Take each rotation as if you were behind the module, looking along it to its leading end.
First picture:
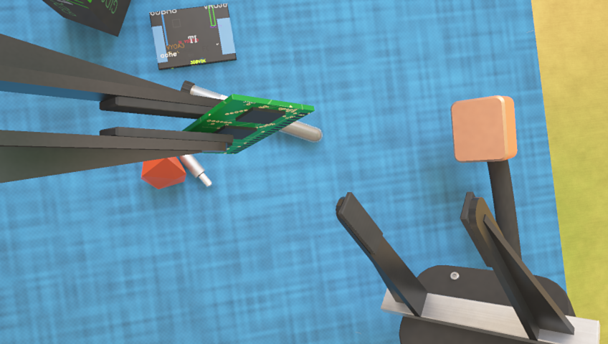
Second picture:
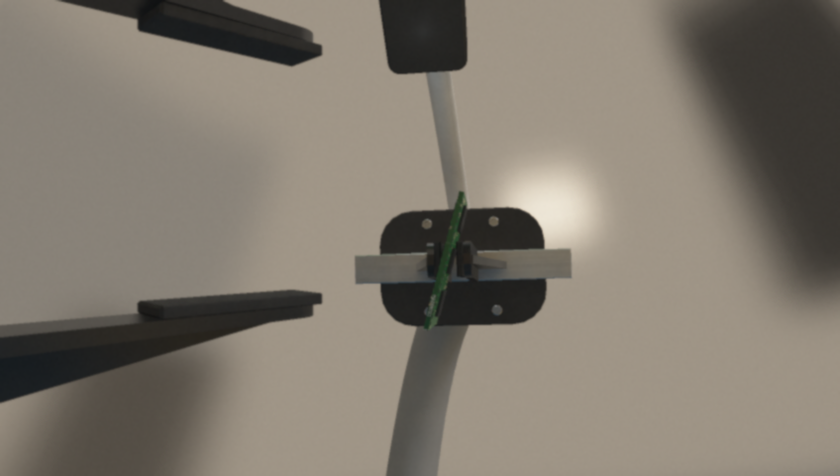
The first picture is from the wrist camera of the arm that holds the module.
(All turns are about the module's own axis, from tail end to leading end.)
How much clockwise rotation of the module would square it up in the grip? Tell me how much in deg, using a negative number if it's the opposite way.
16.5
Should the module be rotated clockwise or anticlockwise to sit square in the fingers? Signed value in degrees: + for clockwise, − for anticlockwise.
16.5
